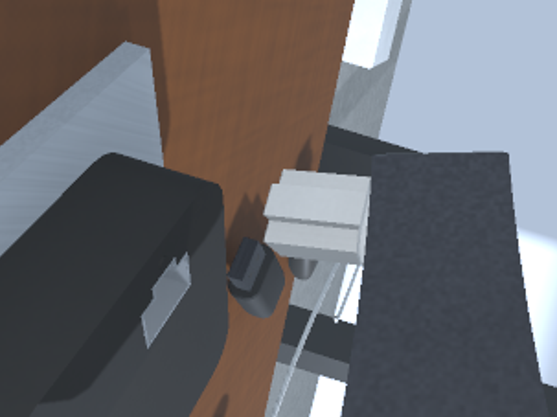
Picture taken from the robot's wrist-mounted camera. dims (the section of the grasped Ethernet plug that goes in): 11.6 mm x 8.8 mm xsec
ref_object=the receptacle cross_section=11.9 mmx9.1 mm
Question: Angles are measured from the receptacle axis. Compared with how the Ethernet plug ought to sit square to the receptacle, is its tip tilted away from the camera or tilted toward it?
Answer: Away from the camera
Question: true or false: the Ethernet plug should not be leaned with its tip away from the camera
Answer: true
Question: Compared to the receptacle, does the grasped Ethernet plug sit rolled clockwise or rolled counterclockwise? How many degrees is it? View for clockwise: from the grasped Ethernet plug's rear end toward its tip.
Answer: 27 degrees counterclockwise
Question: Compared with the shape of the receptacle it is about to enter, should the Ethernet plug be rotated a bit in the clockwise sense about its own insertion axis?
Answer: Yes
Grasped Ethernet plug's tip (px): (280, 212)
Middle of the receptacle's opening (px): (167, 299)
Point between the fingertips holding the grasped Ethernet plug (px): (441, 195)
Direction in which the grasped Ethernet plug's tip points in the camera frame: [-0.97, -0.10, 0.21]
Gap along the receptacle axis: 12 mm
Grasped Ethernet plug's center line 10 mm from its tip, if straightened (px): (343, 232)
